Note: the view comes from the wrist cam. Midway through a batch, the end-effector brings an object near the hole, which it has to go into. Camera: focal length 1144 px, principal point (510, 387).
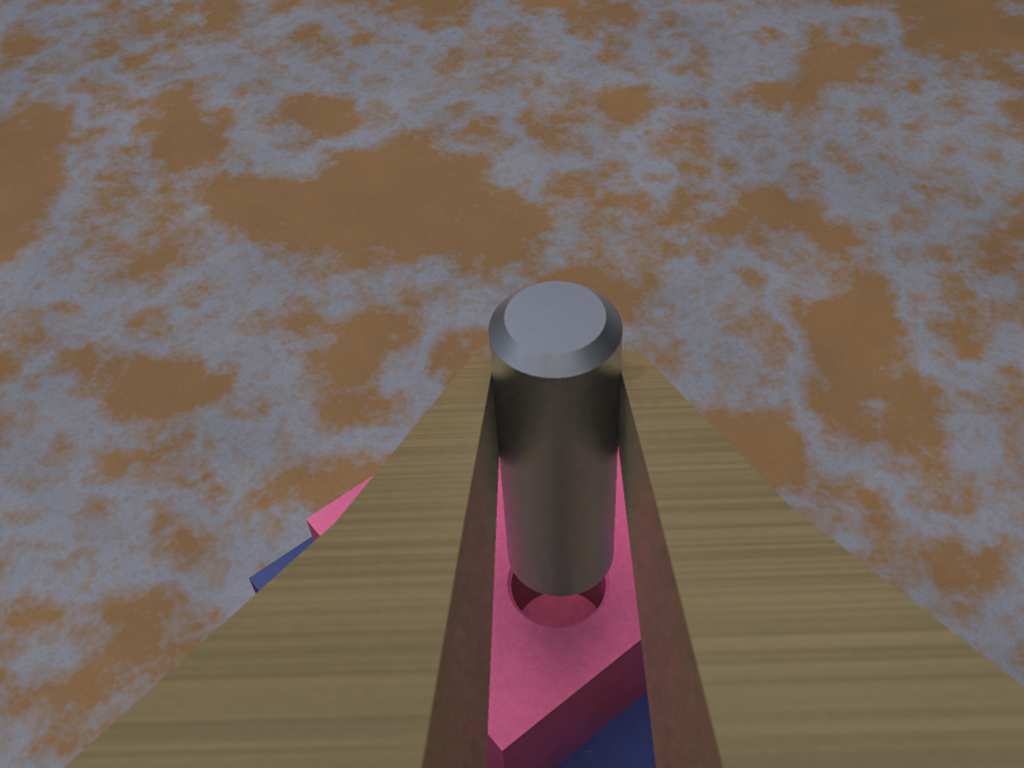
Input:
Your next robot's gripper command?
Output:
Shift the object 0.6 mm left and 13.2 mm away from the camera. Then guide it straight in.
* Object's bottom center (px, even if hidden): (560, 557)
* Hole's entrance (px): (558, 582)
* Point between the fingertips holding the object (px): (556, 392)
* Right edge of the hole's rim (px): (605, 580)
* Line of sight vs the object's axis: 33°
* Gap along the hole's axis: 29.3 mm
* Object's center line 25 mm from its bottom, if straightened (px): (556, 458)
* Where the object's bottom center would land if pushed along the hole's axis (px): (564, 648)
